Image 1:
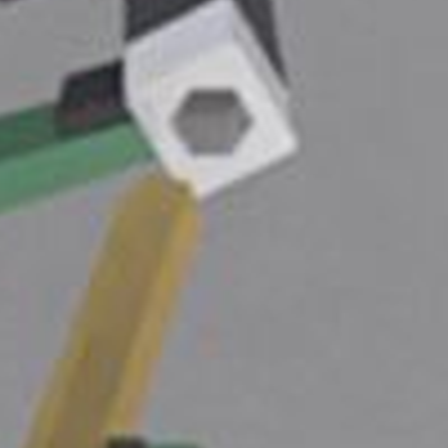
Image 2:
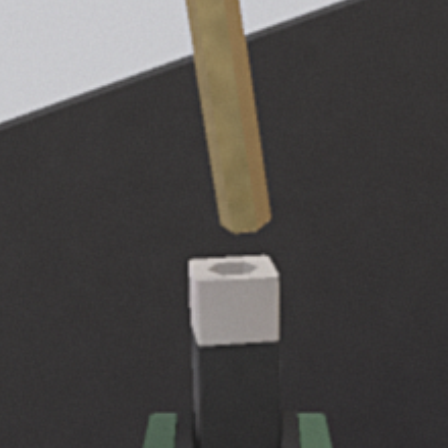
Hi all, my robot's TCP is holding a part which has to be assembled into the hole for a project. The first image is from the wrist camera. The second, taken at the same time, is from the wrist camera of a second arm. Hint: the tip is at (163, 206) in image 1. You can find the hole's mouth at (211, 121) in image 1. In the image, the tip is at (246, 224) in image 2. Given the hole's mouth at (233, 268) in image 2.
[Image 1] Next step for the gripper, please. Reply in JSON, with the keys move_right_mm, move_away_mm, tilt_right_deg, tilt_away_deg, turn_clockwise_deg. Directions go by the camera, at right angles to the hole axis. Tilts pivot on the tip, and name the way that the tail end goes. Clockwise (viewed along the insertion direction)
{"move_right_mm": 4.1, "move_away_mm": -3.1, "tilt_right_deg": 10, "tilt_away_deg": 4, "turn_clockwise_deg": -11}
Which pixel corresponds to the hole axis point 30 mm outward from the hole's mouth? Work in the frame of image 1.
(232, 320)
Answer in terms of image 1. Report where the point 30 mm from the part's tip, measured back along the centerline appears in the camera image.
(95, 395)
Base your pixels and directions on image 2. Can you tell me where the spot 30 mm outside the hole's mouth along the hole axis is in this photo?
(227, 29)
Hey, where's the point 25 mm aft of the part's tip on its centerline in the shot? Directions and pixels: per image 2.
(215, 24)
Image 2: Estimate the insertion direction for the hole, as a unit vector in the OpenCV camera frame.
[0.02, 0.96, 0.29]
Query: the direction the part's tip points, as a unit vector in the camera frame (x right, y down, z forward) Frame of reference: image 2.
[0.14, 0.89, 0.42]
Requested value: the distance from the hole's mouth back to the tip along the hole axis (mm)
7 mm
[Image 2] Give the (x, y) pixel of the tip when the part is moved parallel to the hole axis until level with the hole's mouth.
(247, 279)
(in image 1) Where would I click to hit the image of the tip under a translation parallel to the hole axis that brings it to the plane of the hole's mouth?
(160, 163)
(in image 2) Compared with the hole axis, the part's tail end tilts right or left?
Left
